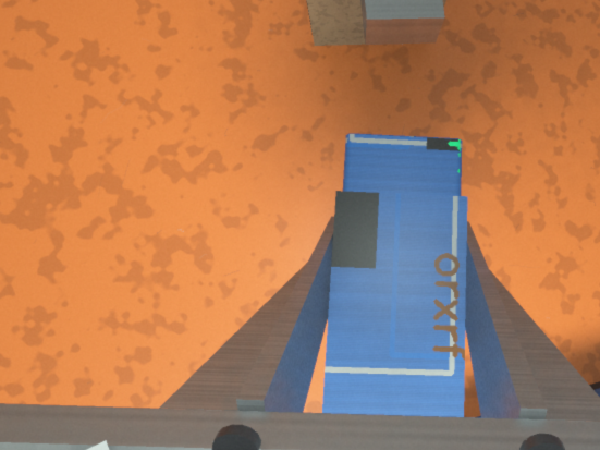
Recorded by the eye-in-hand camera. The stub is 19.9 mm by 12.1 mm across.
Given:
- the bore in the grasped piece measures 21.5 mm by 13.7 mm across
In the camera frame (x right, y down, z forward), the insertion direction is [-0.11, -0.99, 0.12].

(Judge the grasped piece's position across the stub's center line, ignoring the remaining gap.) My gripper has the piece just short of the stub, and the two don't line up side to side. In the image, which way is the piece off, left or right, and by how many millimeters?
Left, 3.4 mm

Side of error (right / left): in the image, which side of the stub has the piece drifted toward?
Left

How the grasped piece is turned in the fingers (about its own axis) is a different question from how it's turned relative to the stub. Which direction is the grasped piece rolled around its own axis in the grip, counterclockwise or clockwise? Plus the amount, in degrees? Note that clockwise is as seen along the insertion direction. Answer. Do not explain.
0.8° clockwise

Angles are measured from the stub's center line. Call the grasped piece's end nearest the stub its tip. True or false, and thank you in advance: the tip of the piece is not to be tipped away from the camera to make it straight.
True

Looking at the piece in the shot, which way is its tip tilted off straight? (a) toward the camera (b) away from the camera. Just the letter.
b

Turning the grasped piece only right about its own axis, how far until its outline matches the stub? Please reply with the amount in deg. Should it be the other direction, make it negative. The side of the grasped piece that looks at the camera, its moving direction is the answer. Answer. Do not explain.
5.5

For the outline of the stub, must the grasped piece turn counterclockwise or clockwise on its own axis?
Clockwise

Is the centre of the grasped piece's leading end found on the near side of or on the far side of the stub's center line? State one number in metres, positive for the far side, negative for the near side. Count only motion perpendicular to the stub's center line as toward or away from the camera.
0.0048

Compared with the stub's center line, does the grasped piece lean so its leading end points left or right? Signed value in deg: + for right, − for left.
8.2

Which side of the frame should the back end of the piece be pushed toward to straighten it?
Right

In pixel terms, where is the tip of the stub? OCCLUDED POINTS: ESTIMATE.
[403, 31]

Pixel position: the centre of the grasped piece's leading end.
[403, 148]

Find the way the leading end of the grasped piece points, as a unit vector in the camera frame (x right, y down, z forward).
[0.04, -0.99, 0.14]

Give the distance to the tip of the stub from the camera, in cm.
12.0 cm

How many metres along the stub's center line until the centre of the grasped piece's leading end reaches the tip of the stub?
0.0300 m

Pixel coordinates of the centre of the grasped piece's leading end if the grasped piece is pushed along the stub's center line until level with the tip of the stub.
[391, 42]

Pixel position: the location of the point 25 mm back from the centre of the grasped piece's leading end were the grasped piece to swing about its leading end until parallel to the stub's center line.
[413, 240]
